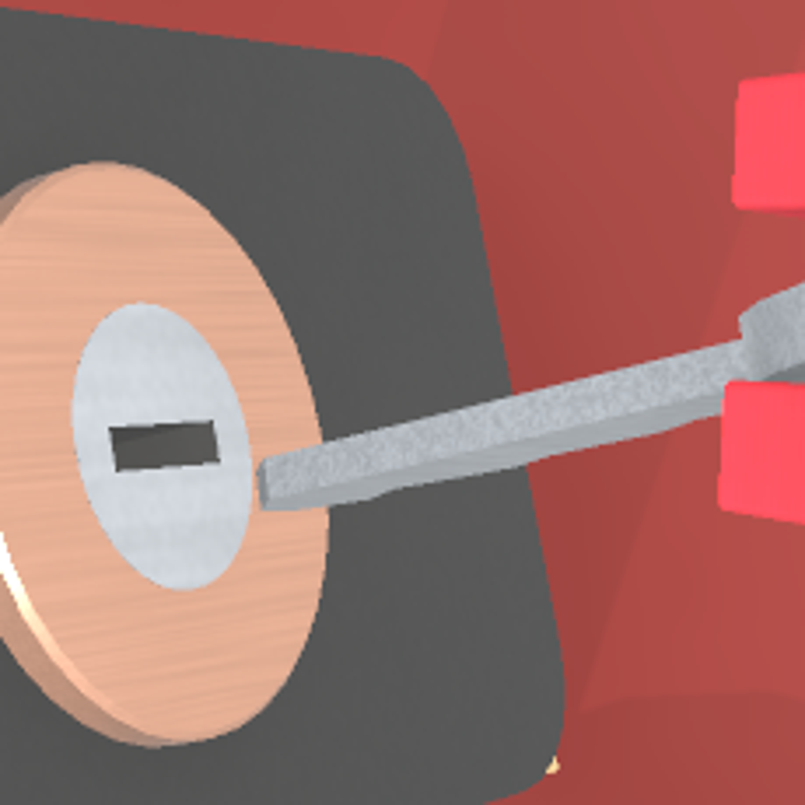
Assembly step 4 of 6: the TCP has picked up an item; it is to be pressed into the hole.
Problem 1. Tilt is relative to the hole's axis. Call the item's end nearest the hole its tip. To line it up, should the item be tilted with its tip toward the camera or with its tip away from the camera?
Tilt it 4° with its tip toward the camera.
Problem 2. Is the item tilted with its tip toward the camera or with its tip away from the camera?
It's tilted 4° with its tip away from the camera.
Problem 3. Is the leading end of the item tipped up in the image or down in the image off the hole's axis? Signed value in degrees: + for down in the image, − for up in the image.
+1
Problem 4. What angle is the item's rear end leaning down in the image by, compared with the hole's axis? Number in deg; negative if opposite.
-1
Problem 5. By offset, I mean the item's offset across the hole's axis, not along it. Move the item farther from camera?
Yes
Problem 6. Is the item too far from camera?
No
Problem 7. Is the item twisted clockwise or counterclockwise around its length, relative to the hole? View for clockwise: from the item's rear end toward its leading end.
clockwise
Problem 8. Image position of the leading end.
(275, 491)
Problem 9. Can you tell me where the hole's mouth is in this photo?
(165, 445)
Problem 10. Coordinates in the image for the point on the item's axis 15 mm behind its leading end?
(531, 429)
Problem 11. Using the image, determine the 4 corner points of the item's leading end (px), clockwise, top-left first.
(255, 471), (289, 471), (295, 510), (261, 510)
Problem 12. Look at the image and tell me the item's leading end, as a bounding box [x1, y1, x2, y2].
[255, 471, 295, 510]
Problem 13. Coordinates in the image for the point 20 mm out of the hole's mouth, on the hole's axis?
(506, 365)
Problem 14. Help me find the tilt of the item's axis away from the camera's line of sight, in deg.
52
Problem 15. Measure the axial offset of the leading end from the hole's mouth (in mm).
8.0
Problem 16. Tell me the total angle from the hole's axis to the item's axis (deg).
5
